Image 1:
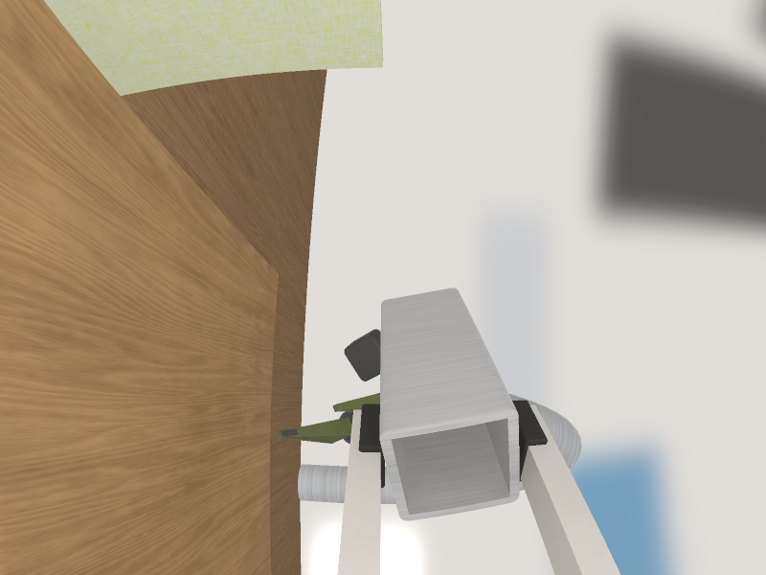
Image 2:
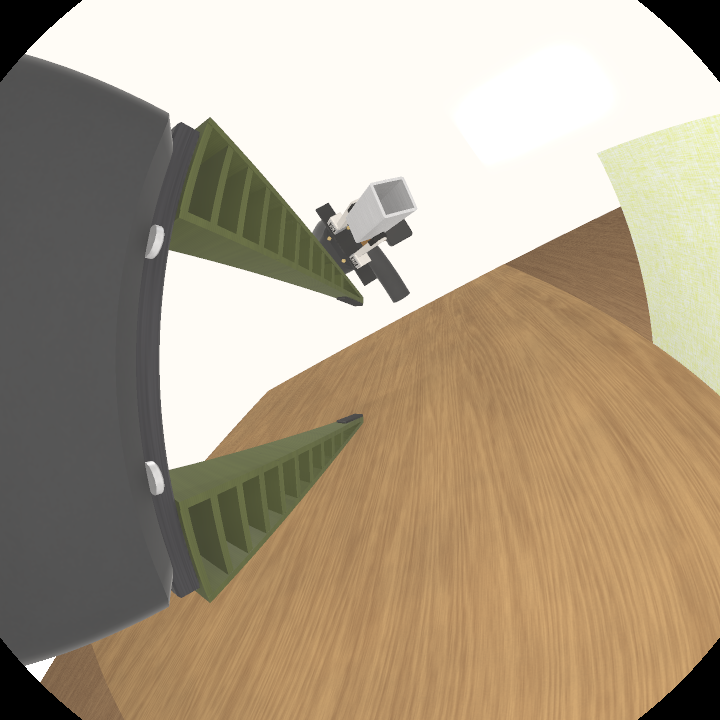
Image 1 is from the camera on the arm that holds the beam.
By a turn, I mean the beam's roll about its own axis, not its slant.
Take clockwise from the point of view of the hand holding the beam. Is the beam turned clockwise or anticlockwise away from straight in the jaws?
Anticlockwise

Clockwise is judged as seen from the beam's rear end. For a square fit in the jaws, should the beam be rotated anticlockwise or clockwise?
Clockwise

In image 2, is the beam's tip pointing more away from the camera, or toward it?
Toward

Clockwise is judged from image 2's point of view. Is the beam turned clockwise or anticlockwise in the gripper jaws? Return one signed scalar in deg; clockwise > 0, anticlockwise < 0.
11
